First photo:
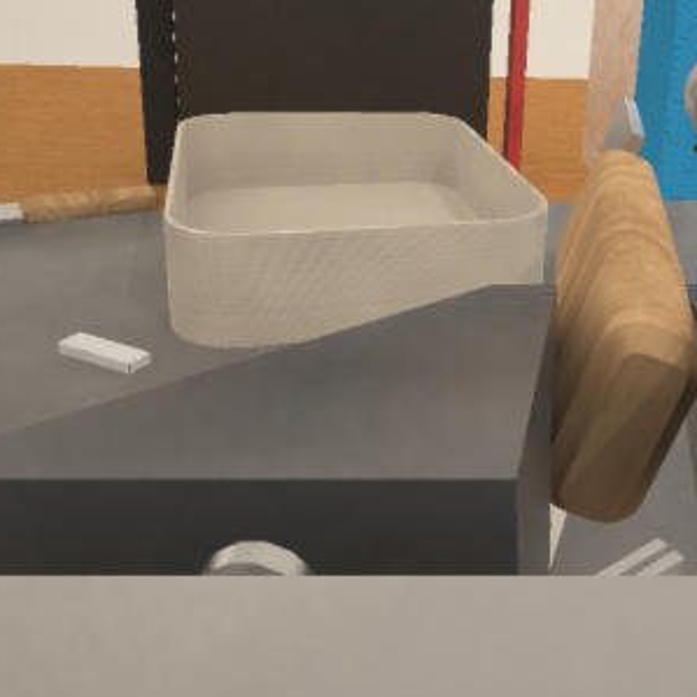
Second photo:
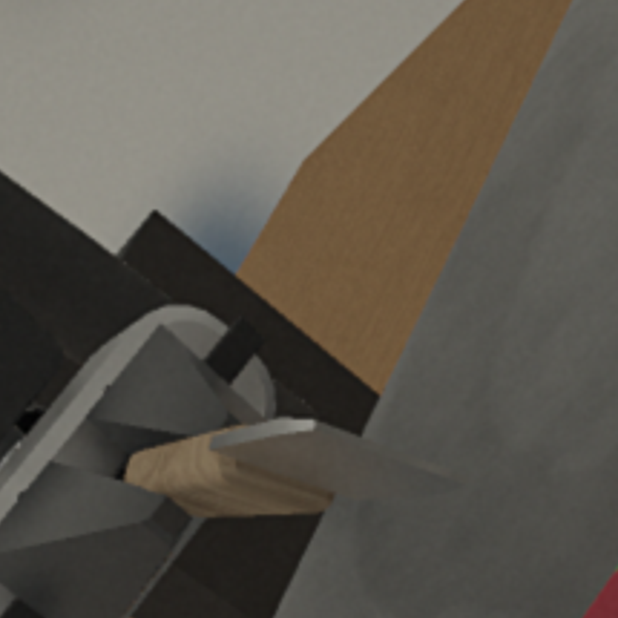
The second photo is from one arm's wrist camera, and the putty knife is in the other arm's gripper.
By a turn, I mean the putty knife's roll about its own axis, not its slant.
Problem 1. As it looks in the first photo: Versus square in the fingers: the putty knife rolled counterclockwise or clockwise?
Clockwise
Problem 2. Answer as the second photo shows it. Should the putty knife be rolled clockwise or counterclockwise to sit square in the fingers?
Clockwise
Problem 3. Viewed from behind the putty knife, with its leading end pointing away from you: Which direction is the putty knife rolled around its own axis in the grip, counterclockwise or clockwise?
Clockwise
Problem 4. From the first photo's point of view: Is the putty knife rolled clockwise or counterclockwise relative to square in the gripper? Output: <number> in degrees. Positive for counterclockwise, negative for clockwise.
-22.6
